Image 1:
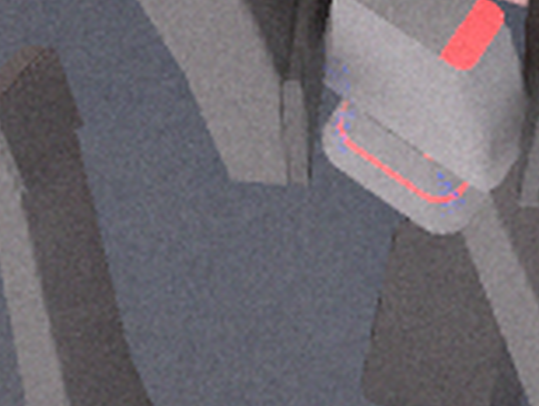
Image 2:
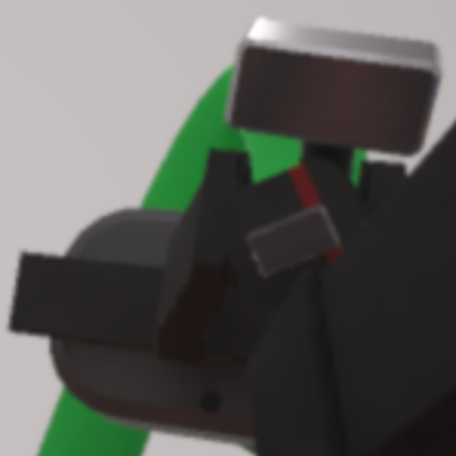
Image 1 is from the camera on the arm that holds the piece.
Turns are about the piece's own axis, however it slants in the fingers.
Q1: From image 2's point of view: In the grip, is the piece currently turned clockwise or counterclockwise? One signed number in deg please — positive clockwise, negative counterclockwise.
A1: -29
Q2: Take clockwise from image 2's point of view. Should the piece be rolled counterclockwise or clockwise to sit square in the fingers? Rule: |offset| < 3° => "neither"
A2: clockwise
